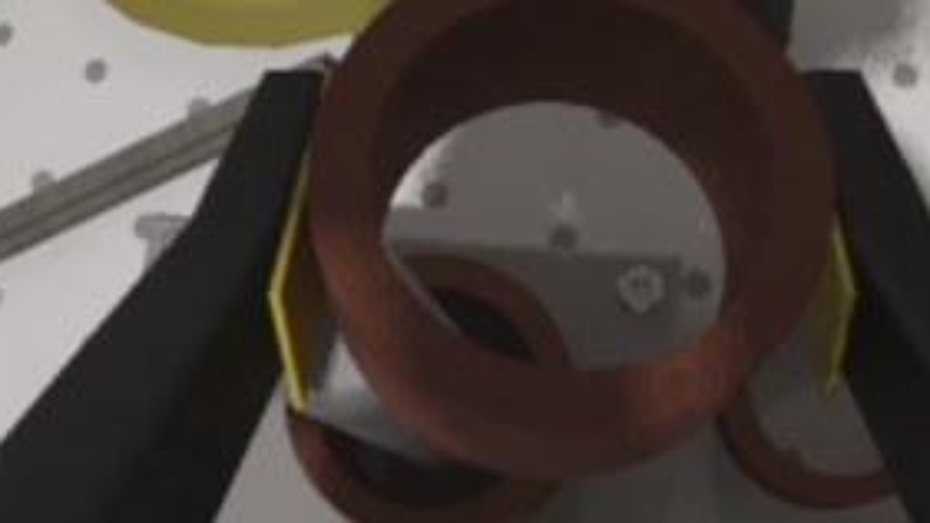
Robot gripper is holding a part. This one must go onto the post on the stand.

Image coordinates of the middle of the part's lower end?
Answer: (553, 257)

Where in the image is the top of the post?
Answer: (334, 324)

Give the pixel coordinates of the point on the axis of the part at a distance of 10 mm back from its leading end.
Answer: (565, 210)

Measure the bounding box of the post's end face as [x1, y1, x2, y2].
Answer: [268, 257, 402, 392]

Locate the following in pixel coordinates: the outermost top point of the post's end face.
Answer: (338, 257)

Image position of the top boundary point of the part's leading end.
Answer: (552, 60)

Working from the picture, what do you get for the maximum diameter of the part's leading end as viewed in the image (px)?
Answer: 446

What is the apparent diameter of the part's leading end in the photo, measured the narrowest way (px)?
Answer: 416

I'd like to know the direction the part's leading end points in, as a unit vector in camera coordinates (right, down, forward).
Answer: [-0.09, 0.49, 0.87]

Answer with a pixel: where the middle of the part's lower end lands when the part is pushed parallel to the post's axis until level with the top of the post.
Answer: (557, 271)

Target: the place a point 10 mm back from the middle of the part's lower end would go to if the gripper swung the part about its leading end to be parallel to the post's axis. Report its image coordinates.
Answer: (544, 224)

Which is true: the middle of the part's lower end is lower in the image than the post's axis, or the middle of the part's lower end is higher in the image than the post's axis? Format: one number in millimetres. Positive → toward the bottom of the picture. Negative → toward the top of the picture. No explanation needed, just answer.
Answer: -4.4

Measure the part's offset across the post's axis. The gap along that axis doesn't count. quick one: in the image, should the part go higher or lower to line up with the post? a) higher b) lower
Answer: b

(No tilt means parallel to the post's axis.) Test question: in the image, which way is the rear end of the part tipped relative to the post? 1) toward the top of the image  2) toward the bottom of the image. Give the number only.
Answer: 1

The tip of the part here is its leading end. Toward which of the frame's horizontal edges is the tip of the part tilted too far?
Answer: Toward the bottom edge

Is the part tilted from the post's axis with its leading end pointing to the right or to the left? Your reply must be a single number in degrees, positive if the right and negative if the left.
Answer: -8

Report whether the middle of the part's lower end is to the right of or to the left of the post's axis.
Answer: right

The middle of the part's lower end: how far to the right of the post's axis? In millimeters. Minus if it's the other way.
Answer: +18.2
